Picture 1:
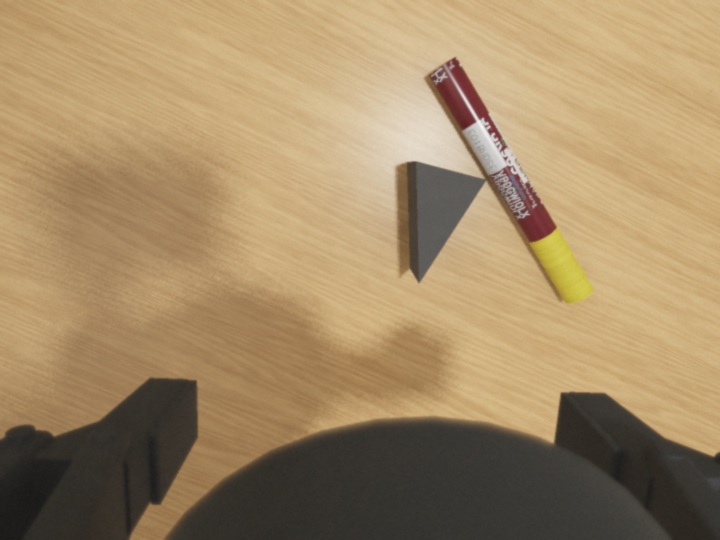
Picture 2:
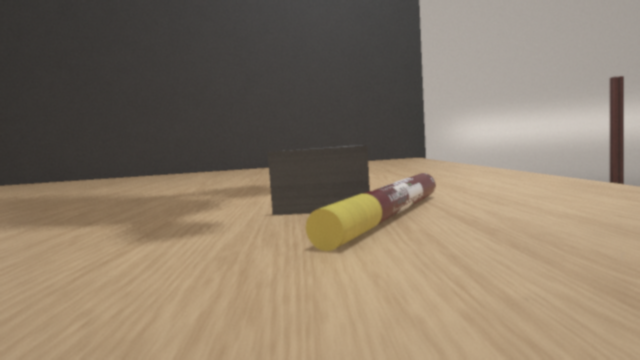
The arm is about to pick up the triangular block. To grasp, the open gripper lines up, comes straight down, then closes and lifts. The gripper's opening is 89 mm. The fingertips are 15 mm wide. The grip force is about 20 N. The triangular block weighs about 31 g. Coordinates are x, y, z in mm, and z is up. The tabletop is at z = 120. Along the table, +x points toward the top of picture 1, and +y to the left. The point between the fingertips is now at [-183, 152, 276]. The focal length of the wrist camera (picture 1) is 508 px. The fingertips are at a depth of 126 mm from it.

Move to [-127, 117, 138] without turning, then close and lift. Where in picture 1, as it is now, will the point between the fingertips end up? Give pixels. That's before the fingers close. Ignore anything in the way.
[434, 174]

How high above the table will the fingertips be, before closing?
18 mm

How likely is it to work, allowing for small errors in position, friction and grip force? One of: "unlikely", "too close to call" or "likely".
likely
